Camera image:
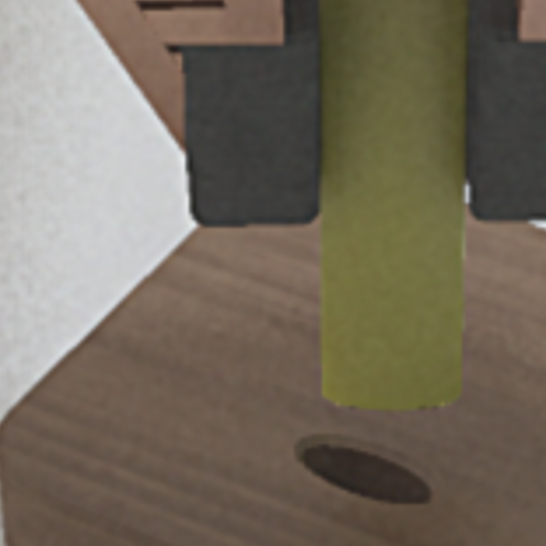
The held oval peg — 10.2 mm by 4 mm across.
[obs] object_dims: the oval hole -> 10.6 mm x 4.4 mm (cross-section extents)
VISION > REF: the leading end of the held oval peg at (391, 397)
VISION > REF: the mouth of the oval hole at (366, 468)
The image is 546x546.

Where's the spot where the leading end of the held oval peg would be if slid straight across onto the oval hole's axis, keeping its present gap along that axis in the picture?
(366, 426)

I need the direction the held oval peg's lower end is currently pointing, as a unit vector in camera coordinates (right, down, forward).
[0.00, 0.86, 0.52]

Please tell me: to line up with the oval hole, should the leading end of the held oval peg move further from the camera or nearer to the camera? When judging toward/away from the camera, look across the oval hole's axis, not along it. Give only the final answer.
Nearer

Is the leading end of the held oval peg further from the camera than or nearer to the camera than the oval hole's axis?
Further

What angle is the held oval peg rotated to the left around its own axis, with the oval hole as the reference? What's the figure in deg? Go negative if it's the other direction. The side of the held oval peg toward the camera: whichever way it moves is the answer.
-28

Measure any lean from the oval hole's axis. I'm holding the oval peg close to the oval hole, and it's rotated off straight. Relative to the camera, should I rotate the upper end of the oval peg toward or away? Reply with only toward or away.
toward

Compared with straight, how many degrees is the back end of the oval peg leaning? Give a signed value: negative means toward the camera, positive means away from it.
+4°

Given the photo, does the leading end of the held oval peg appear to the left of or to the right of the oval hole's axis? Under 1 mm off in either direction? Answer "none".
Right

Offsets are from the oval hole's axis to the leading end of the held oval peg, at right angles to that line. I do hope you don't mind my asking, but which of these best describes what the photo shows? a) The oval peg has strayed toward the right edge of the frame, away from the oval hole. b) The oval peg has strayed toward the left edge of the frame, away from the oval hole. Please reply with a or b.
a

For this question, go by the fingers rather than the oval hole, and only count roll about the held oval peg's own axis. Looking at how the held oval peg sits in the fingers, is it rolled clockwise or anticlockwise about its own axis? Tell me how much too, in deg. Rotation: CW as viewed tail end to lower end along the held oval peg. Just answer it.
3 deg clockwise

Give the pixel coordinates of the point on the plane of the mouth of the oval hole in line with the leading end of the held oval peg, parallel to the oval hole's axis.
(391, 439)

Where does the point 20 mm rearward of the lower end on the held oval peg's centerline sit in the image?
(392, 163)
